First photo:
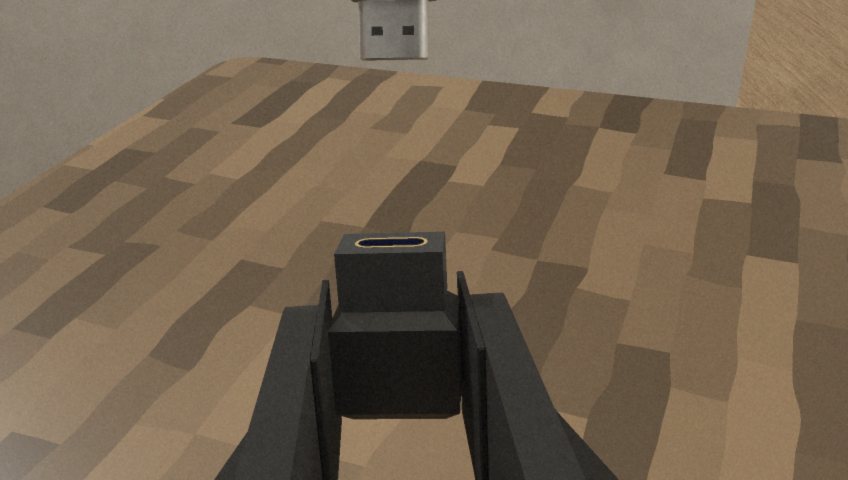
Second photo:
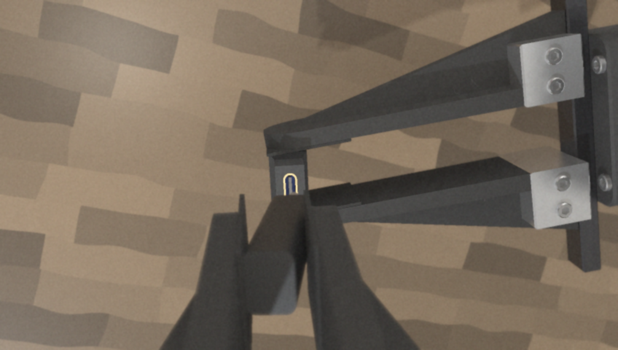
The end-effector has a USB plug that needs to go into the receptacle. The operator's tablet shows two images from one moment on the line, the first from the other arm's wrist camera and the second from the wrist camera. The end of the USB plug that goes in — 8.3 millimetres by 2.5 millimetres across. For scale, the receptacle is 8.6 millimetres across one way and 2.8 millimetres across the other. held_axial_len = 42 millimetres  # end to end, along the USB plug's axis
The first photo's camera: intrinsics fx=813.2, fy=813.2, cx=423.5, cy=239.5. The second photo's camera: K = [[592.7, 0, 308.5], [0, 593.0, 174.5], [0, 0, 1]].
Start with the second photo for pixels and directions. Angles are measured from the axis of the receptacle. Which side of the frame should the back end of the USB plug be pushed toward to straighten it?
Right
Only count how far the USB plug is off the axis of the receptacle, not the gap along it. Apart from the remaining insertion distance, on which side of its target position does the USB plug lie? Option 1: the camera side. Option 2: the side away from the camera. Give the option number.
1
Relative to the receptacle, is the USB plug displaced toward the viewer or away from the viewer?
Toward the viewer
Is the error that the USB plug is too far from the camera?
No
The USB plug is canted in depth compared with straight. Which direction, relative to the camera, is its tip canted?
Away from the camera
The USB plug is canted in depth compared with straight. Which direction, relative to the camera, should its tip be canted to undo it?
Toward the camera
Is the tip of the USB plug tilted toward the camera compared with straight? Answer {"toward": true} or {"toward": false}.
{"toward": false}
